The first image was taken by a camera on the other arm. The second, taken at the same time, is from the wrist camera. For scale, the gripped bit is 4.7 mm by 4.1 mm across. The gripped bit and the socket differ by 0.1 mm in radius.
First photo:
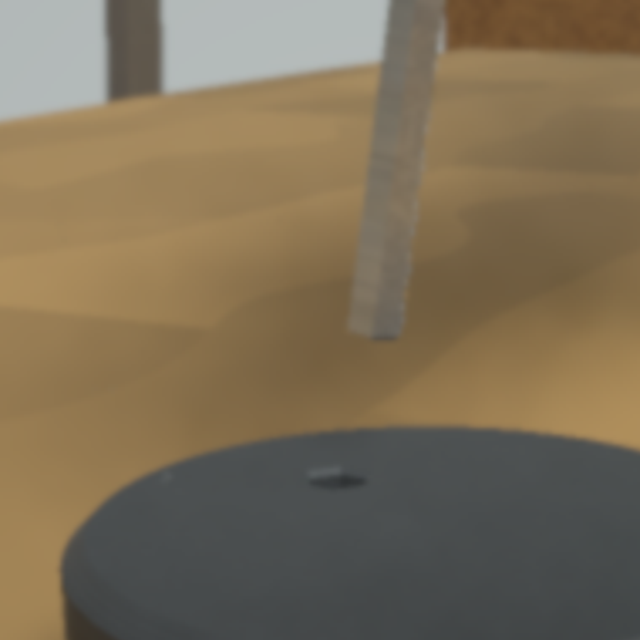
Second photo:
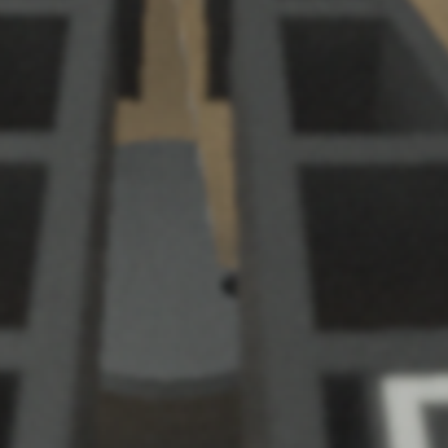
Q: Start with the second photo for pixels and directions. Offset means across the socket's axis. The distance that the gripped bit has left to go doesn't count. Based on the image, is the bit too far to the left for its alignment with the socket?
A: Yes
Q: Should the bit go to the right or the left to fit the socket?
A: It should go to the right.
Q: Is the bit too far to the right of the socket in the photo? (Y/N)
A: N
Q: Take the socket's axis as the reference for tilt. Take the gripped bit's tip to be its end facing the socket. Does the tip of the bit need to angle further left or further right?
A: Further left
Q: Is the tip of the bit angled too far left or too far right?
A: Too far right
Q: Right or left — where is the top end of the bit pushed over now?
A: It is pushed over to the left.
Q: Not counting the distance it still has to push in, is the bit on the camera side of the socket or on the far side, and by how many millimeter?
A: On the camera side, 5 mm.
